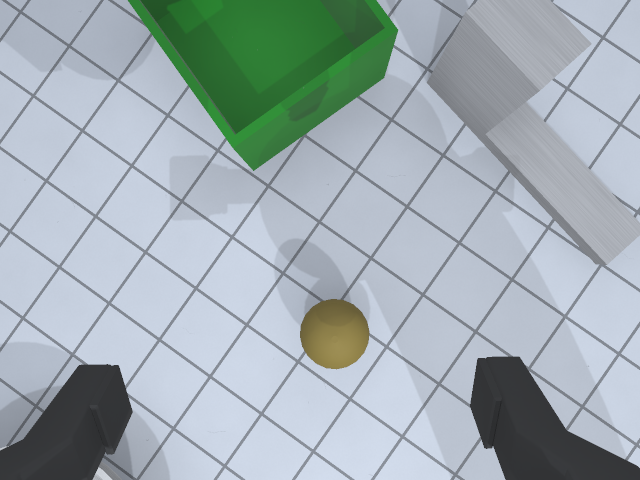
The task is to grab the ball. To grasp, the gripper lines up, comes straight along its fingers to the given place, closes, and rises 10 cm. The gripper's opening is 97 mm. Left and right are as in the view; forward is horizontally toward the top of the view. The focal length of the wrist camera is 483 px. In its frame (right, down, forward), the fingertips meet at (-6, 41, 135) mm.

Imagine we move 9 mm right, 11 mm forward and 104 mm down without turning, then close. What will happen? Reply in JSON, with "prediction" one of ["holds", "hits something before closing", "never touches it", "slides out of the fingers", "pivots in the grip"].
{"prediction": "holds"}

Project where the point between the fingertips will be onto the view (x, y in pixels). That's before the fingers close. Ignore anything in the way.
(330, 306)

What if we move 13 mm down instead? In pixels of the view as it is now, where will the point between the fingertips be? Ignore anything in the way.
(302, 374)

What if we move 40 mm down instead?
(306, 355)

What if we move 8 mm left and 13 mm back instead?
(268, 431)

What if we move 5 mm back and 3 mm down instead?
(299, 400)

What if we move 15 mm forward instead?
(298, 333)

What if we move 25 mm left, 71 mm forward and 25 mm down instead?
(230, 153)

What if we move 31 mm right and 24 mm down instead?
(397, 366)
